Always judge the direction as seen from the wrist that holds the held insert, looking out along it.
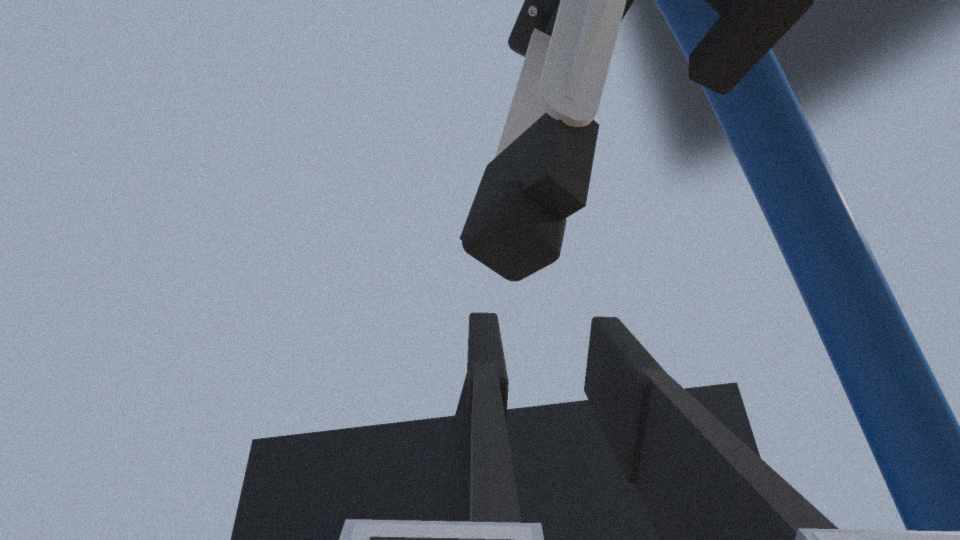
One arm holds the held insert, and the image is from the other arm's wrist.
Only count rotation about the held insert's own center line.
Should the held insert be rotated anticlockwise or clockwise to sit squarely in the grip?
clockwise
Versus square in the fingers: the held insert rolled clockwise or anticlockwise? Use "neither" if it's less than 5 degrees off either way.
anticlockwise
